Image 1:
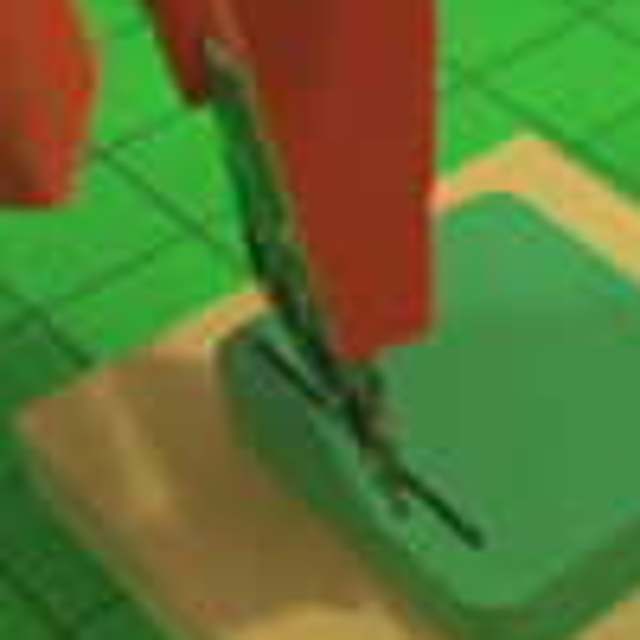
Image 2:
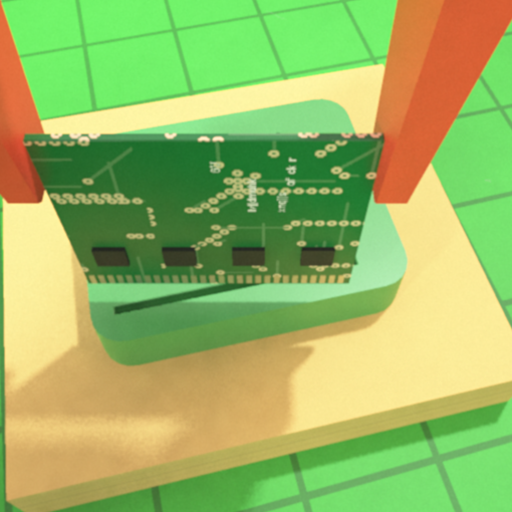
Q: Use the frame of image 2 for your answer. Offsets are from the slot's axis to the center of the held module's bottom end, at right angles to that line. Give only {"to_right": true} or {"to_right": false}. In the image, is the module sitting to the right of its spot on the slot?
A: {"to_right": false}

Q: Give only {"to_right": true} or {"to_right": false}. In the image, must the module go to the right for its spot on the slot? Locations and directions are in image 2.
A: {"to_right": true}

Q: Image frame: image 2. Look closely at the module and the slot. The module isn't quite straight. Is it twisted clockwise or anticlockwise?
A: clockwise

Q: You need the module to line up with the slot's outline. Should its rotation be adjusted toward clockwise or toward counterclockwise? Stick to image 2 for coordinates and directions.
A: It should be adjusted toward counterclockwise.

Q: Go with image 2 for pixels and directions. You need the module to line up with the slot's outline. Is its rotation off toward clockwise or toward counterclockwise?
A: It's off toward clockwise.

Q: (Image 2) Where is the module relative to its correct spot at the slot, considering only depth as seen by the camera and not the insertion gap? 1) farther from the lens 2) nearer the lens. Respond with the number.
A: 2

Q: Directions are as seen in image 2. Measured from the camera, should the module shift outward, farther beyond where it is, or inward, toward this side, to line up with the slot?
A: Outward
